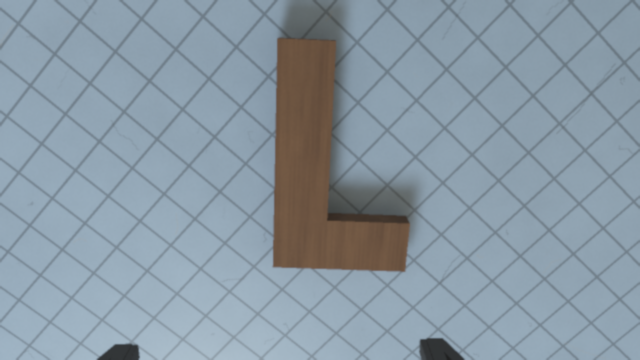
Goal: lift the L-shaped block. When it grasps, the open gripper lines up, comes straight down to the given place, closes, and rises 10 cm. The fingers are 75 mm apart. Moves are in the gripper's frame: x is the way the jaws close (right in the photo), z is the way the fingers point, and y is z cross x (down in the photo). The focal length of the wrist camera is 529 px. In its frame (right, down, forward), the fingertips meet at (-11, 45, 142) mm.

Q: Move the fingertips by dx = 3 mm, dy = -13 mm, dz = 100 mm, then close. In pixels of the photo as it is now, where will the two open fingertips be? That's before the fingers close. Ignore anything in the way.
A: (213, 189) and (383, 186)

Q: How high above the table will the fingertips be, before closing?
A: 7 mm

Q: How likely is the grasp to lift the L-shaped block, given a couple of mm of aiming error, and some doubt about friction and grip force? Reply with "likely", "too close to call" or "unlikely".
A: likely

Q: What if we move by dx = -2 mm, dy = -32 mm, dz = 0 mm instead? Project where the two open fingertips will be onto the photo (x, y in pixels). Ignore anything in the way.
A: (117, 238) and (417, 233)

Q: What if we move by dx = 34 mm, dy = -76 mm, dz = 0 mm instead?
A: (251, 59) and (580, 54)

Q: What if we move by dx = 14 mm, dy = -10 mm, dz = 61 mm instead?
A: (225, 227) and (426, 224)

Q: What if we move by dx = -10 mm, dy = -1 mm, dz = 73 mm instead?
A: (172, 239) and (359, 236)
